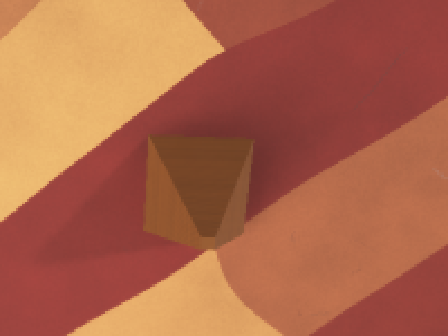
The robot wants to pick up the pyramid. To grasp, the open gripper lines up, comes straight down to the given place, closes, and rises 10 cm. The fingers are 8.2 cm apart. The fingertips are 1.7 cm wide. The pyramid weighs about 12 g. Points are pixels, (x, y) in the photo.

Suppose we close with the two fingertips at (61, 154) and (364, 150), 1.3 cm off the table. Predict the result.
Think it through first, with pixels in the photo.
Way in: clear.
The fingers overlap it by 1.1 cm from their tips.
Width at the pads: 2.0 cm
Once gripped, the pads press on it about 20° from head-on.
Weight: about 12 g
Center of mass: (199, 200), 0.8 cm horizontally from the middle of where it's gripped
The pads can hold that.
Answer: It's held firmly, and lifts cleanly.
